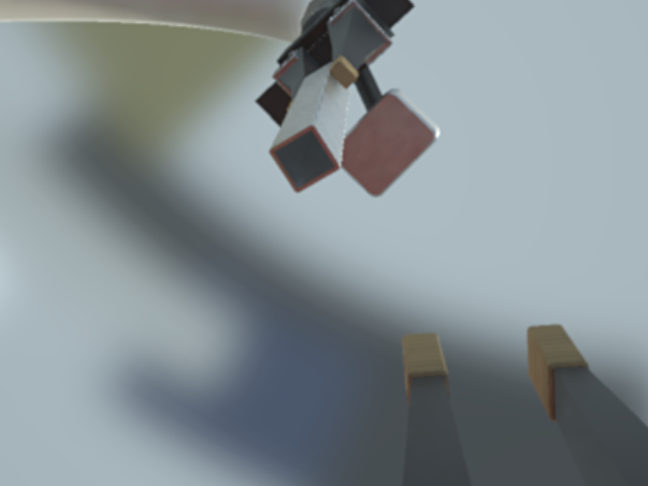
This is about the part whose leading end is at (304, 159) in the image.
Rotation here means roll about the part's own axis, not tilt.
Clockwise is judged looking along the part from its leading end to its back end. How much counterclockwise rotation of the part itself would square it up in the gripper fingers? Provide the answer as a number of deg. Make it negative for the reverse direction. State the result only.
12
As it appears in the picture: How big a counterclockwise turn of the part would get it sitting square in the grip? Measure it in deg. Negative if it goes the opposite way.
12
